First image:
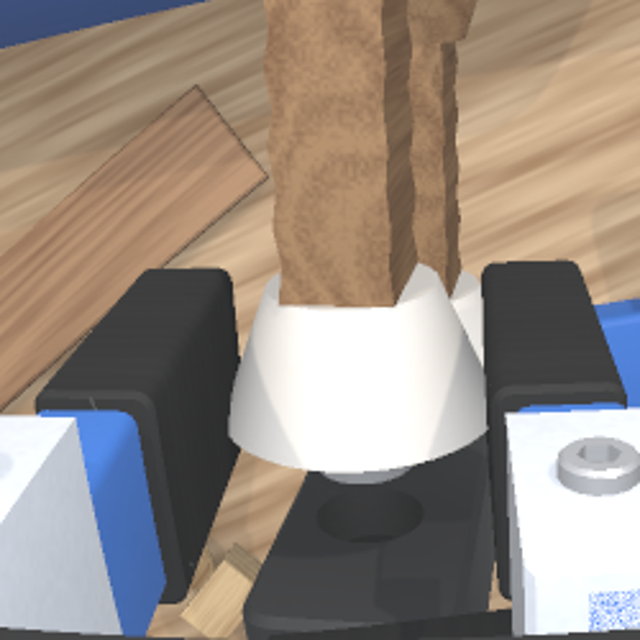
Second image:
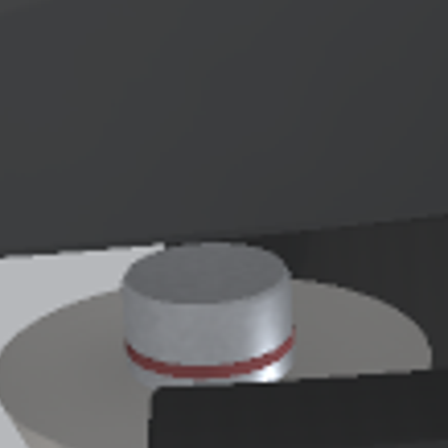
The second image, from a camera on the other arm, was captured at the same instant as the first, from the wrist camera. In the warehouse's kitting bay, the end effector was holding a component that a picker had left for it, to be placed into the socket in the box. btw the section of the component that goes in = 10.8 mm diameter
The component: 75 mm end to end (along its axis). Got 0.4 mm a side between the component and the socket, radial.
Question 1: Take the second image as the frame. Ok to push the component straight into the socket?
Yes. It's lined up and straight, so push it straight in.
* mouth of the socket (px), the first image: (370, 514)
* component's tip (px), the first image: (365, 460)
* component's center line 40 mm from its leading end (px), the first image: (342, 75)
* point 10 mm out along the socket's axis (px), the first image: (362, 431)
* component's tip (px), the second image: (205, 272)
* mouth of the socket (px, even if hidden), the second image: (201, 178)
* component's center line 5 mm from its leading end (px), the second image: (209, 342)
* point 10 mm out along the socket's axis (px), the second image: (212, 322)
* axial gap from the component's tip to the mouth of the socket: 6.4 mm
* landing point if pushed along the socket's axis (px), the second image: (198, 178)
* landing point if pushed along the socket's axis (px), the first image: (370, 513)

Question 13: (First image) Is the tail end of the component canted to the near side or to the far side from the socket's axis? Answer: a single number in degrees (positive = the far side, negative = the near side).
0

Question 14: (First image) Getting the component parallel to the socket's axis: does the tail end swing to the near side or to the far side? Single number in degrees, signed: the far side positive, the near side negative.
0
